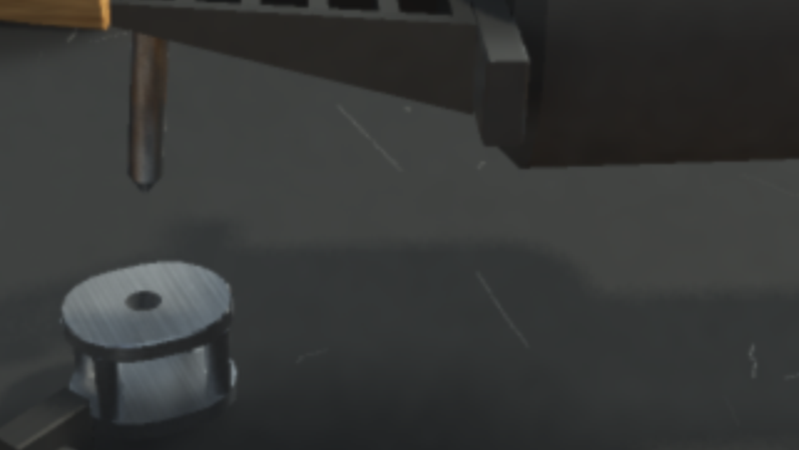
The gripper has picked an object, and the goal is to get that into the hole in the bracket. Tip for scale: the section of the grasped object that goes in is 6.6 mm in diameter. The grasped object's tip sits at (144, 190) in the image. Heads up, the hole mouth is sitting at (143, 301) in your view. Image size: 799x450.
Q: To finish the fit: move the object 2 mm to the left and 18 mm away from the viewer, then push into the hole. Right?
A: Not yet. That move goes the wrong way. Swing the object's top 6° to the left and 6° away from the viewer, pivoting on its lower end. Shift the object 2 mm to the left and 18 mm toward the viewer. Then push it straight in.
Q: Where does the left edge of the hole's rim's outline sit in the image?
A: (124, 302)
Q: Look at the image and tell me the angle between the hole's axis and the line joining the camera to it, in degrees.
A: 57°
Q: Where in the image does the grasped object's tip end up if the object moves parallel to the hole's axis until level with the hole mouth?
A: (149, 250)
